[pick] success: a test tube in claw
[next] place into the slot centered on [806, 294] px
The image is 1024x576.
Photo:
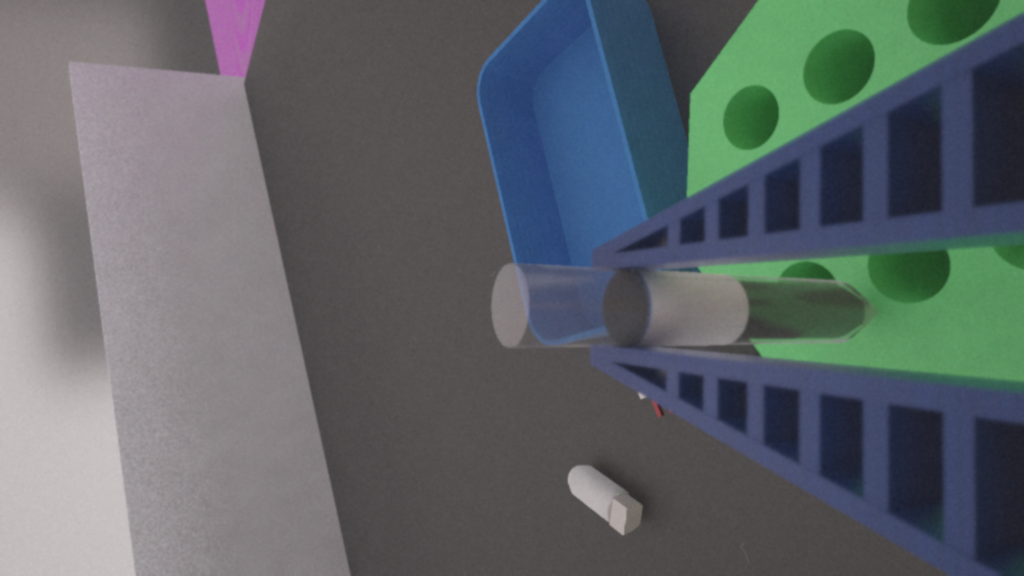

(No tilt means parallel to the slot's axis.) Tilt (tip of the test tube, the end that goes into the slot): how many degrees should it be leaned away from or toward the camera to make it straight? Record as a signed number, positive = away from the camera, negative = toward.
7°
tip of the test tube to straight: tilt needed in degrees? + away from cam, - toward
+7°
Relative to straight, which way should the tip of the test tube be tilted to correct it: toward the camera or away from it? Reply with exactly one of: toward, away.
away
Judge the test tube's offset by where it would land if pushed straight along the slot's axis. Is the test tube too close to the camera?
Yes.
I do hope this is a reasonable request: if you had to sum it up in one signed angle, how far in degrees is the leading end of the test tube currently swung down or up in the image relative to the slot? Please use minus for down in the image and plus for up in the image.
-9°
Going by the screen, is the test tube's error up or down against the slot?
The error is down on the screen.
